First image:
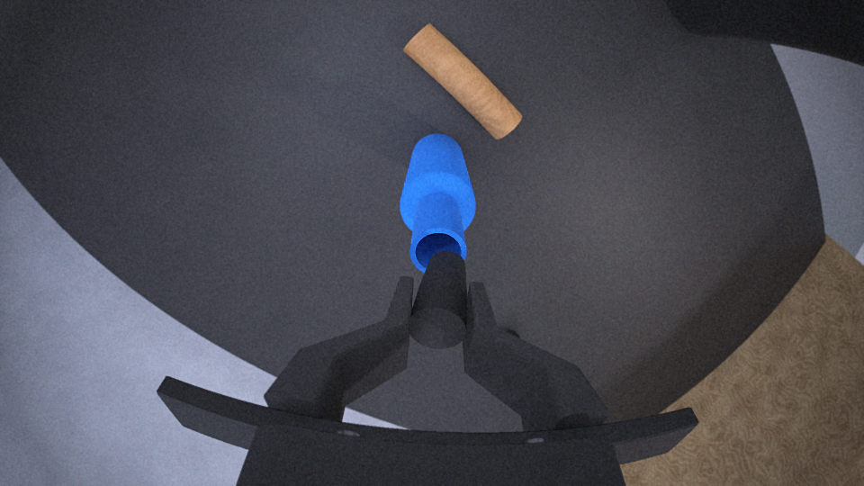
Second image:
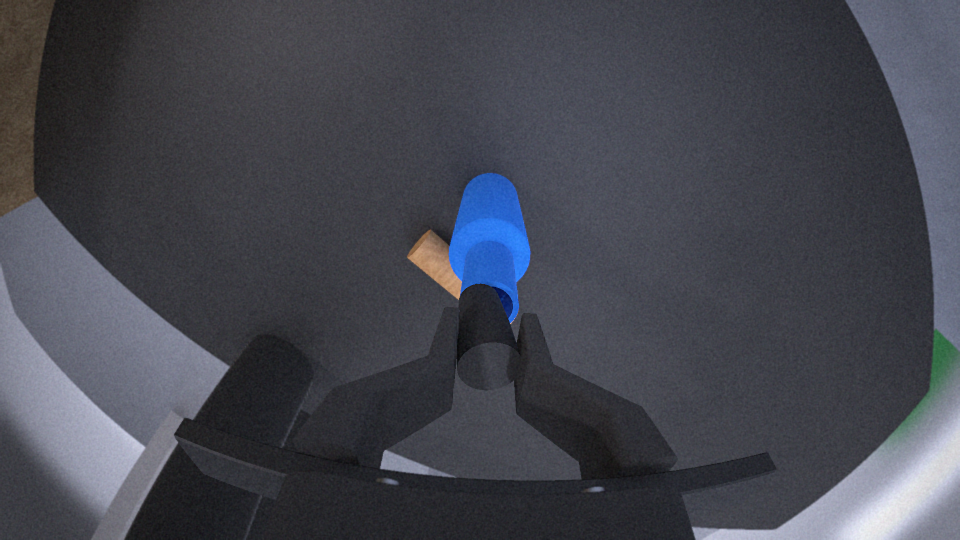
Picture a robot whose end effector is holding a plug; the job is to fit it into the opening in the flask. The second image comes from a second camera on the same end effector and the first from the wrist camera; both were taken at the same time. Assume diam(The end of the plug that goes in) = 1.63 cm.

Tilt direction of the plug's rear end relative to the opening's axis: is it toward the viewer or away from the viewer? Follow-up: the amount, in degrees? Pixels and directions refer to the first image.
0.0°
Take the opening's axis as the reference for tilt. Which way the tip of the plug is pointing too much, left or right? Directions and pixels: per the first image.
It points too much to the right.
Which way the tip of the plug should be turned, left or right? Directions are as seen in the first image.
It should be turned to the left.
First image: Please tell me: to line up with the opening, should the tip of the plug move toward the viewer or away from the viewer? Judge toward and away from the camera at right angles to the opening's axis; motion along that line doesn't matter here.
toward
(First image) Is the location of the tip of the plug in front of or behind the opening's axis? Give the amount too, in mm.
4.2 mm behind
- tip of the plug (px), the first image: [447, 266]
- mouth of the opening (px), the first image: [438, 252]
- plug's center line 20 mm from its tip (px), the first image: [441, 301]
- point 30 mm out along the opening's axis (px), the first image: [438, 307]
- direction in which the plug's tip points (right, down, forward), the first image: [0.13, -0.50, 0.85]
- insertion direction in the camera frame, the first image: [0.01, -0.50, 0.86]
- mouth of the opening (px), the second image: [488, 307]
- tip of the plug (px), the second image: [479, 301]
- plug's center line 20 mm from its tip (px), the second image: [485, 338]
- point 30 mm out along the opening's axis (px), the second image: [487, 365]
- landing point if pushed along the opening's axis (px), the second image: [479, 297]
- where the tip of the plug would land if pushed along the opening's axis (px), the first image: [446, 262]
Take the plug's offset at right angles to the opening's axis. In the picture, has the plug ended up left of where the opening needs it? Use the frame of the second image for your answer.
Yes
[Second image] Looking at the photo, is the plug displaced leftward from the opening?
Yes
